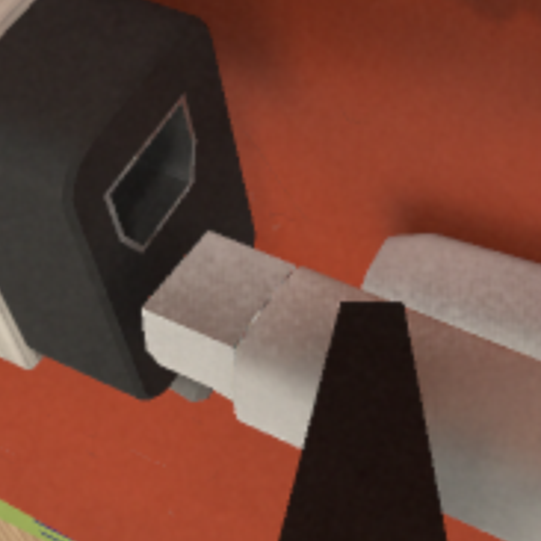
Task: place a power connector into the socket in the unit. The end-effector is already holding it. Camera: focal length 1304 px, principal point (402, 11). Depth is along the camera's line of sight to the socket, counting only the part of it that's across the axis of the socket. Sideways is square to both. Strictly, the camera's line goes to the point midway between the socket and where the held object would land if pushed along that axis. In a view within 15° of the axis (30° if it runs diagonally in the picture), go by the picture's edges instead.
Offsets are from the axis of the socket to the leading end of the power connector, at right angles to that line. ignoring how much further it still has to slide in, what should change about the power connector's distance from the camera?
make it closer

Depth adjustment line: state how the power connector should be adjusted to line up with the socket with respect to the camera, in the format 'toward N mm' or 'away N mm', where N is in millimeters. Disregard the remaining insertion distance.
toward 11.0 mm

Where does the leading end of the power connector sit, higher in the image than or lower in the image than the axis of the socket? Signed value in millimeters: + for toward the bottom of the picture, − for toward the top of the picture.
11.5

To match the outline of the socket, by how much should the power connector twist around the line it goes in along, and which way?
Anticlockwise, 11°.

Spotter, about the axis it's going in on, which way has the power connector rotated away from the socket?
Clockwise
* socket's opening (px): (156, 181)
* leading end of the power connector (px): (177, 302)
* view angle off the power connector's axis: 65 degrees
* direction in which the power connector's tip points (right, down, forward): [-0.90, -0.28, 0.34]
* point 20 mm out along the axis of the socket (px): (315, 242)
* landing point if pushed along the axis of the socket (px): (156, 293)
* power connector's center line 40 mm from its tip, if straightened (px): (497, 438)
